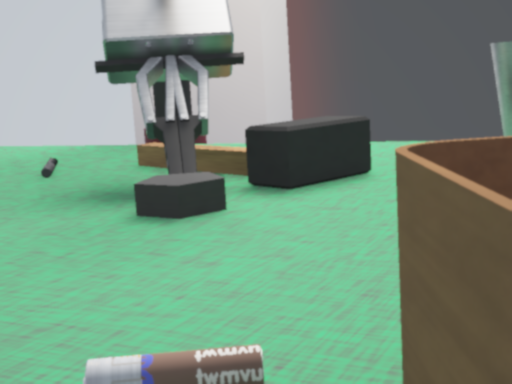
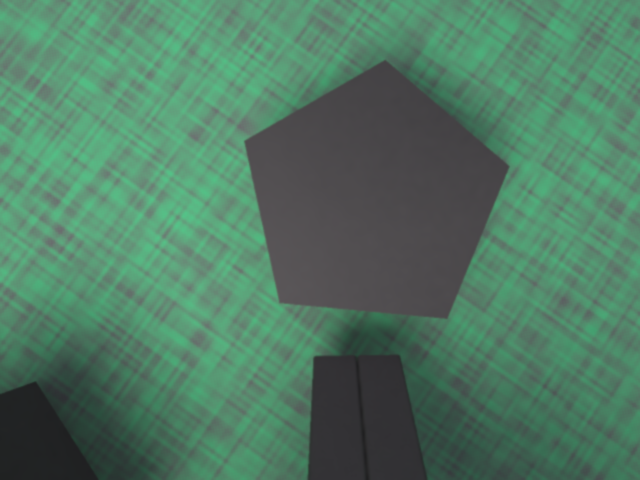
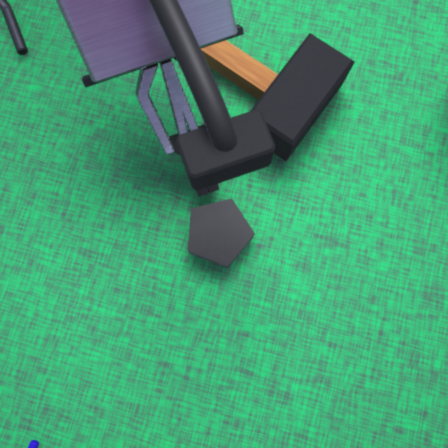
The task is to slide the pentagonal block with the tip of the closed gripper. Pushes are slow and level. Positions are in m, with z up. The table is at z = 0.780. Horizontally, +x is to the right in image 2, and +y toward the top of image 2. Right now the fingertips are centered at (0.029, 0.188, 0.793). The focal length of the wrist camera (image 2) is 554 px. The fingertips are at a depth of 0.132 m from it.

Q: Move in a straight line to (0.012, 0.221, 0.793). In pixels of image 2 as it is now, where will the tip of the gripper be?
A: (283, 241)

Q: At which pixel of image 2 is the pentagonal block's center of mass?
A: (368, 203)

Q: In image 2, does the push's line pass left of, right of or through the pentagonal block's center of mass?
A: Left of it

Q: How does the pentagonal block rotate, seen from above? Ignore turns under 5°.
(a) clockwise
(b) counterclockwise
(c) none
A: a
